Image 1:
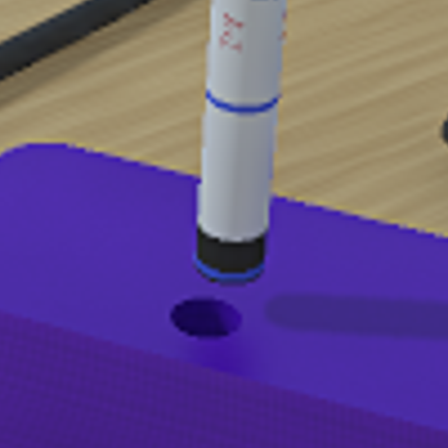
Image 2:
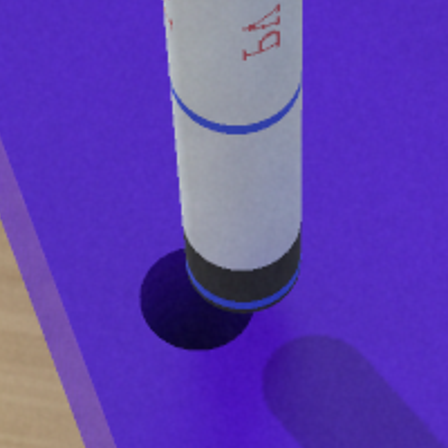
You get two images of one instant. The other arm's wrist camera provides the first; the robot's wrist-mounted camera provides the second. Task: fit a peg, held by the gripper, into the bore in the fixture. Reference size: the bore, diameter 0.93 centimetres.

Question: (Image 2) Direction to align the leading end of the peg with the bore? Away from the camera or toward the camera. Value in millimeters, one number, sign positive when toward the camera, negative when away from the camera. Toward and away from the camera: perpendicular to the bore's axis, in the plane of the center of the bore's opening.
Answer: -0.3

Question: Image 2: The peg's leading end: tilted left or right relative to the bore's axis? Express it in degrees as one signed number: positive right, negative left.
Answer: 1

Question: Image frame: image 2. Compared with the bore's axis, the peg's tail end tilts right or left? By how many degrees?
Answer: 1 deg left
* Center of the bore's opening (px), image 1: x=206, y=317
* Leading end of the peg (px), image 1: x=229, y=265
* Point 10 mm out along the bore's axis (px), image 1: x=211, y=252
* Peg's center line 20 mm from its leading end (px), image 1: x=240, y=131
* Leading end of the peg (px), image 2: x=243, y=261
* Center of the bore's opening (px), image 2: x=197, y=298
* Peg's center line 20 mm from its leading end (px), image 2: x=237, y=117
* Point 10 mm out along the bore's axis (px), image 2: x=195, y=234
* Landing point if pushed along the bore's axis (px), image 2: x=243, y=302
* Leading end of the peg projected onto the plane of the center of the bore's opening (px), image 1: x=226, y=307

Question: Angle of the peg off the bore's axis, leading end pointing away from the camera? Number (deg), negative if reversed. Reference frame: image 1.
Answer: 1
